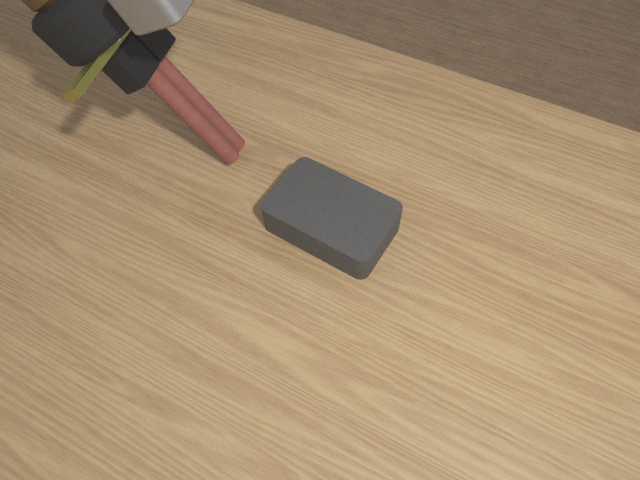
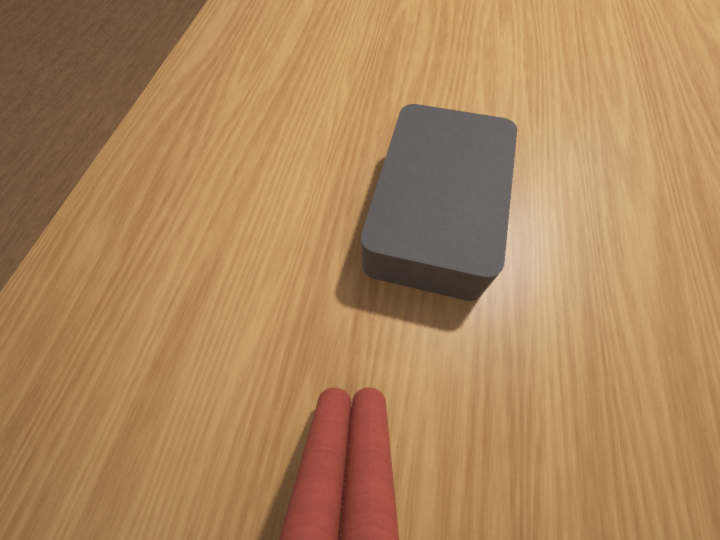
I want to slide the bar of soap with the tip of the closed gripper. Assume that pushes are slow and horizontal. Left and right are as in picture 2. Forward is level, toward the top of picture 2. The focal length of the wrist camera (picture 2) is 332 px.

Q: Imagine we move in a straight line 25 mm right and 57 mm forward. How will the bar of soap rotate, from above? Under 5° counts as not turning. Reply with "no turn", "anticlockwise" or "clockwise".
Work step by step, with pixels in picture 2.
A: The push goes from (352, 402) to (414, 251).
In picture 2, it goes mostly up.
The center of mass is at (439, 196). Projected to the push's height, it's at (437, 204).
The push's line passes through the center of mass.
Pushing up, through the center of mass, slides it with almost no turn.
Answer: no turn
